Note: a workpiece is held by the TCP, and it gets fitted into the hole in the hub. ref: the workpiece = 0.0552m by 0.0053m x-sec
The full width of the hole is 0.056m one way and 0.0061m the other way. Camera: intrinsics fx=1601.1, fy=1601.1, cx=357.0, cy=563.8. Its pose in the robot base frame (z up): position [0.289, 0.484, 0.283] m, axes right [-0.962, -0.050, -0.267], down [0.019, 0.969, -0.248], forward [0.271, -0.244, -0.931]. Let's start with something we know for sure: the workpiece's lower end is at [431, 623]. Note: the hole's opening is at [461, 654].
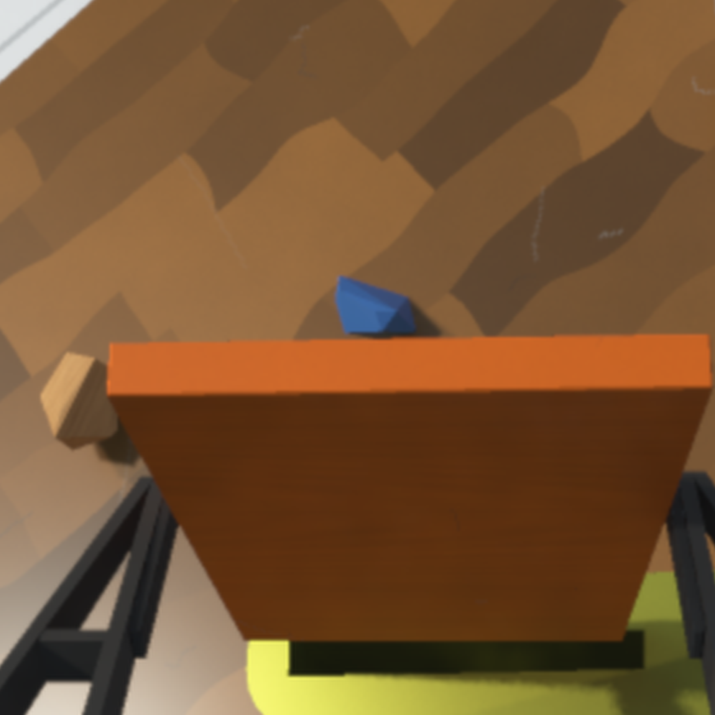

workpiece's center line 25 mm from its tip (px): [426, 575]
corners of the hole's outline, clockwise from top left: [289, 639], [644, 629], [645, 669], [287, 677]
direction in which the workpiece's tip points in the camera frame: [0.07, 0.29, 0.95]
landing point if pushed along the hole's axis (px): [450, 641]
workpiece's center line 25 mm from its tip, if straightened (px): [389, 583]
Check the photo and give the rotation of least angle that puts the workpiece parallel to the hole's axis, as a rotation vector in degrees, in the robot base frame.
[-3, 11, 0]
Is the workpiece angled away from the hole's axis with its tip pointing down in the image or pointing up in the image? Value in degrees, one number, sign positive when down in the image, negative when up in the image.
2
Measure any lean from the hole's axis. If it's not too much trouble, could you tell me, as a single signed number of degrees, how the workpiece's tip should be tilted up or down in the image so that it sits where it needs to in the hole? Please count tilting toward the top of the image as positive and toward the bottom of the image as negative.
+2°
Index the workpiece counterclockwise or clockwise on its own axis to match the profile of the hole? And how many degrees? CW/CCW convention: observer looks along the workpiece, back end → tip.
1° clockwise
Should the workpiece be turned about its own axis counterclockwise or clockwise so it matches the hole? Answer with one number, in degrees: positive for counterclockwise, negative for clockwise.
-1
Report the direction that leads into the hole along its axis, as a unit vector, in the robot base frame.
[0.00, 0.00, -1.00]
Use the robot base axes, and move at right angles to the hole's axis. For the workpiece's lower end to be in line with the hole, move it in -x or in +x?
-x
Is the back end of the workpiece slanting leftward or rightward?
It slants rightward.
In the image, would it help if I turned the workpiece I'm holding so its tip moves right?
Yes
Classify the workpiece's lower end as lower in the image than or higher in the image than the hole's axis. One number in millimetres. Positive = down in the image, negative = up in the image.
-2.1
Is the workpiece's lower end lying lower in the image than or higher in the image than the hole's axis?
higher
